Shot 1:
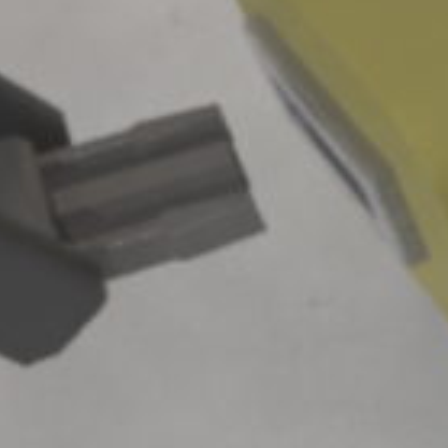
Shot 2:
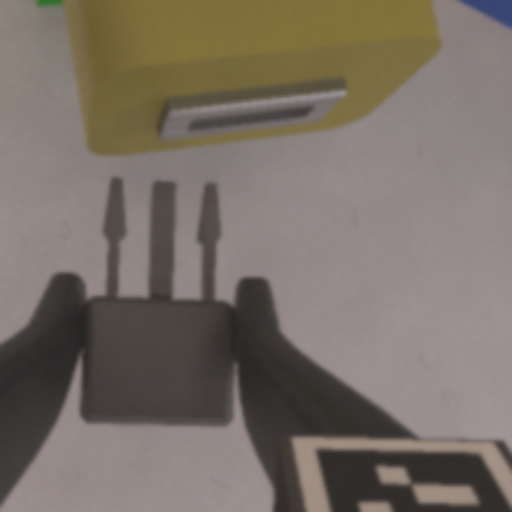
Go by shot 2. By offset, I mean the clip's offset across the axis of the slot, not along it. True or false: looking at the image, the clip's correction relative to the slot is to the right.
True
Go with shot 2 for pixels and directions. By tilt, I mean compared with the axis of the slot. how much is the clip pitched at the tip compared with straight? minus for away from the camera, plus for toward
-6°
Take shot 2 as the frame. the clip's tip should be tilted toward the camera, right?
yes
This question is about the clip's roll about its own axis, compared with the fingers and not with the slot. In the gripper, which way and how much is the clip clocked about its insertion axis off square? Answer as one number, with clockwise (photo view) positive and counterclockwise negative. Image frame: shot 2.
6°
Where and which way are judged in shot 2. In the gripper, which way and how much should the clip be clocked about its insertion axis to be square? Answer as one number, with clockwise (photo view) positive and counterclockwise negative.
-6°
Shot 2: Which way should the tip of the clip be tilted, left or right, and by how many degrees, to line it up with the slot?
Left, 11 degrees
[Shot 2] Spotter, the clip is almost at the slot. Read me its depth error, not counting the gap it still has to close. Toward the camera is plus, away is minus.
-5.5 mm
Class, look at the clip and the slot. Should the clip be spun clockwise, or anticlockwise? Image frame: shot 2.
clockwise
